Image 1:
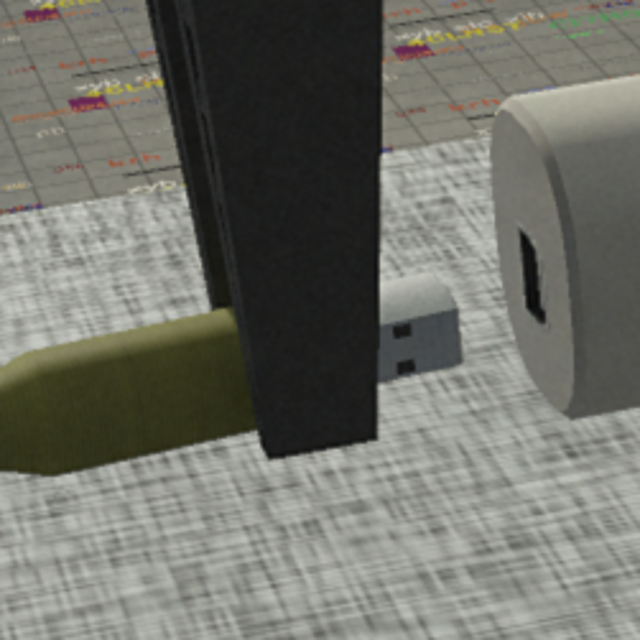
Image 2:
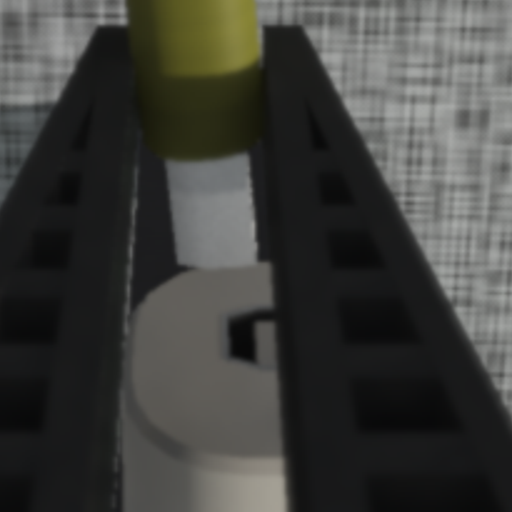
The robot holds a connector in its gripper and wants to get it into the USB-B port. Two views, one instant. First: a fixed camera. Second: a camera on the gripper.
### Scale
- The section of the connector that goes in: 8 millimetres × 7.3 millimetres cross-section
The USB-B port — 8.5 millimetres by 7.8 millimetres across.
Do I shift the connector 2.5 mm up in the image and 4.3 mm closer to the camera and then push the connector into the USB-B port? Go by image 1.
No. That move goes the wrong way. Swing the connector's rear end 2° up in the image and 5° farther from the camera, pivoting on its leading end. Shift the connector 2.5 mm up in the image and 4.3 mm farther from the camera. Then slide it straight in.
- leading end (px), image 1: (448, 323)
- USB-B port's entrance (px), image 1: (533, 280)
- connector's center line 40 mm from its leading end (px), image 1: (31, 416)
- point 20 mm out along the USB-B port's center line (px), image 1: (328, 317)
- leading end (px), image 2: (217, 244)
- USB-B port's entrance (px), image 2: (268, 336)
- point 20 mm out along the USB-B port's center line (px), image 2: (271, 151)
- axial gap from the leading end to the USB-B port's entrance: 9.7 mm
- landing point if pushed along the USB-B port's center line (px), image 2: (216, 332)
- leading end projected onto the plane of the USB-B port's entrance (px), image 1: (548, 305)
